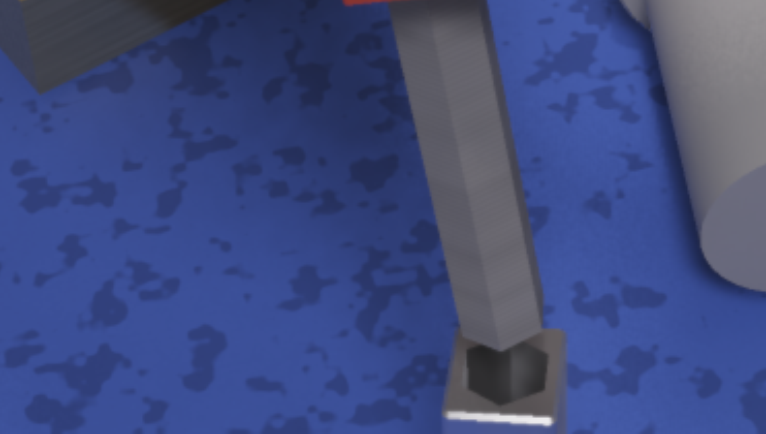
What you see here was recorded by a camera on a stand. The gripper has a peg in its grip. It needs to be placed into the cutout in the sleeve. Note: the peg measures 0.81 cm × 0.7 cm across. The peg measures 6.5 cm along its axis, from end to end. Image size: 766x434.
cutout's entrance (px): [505, 369]
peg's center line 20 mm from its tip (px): [470, 157]
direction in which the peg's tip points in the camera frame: [0.09, 0.76, 0.64]
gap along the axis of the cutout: 7 mm
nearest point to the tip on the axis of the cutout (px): [504, 318]
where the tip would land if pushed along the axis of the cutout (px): [504, 369]
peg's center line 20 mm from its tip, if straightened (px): [501, 152]

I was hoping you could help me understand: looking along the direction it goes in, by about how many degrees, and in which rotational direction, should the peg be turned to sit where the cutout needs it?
3° clockwise

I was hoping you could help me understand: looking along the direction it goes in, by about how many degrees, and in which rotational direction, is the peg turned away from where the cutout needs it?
3° counterclockwise

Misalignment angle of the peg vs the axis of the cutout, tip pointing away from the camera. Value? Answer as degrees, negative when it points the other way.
+1

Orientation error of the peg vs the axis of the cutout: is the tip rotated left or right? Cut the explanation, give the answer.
right

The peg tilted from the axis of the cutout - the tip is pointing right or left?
right

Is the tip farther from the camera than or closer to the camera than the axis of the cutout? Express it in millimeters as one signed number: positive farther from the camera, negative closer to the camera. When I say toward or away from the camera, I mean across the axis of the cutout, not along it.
0
